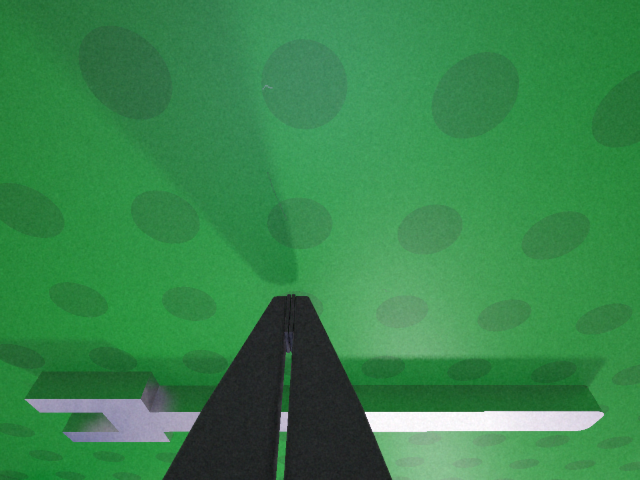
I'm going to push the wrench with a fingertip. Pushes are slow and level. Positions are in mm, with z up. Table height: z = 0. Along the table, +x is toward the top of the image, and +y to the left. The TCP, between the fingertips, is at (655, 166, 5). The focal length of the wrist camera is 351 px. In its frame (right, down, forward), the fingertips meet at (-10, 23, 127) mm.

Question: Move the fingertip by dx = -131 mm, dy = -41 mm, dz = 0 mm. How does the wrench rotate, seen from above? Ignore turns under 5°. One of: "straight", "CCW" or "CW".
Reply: CW

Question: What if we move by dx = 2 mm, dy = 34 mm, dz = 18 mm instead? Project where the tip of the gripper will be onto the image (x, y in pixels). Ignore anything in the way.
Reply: (182, 346)
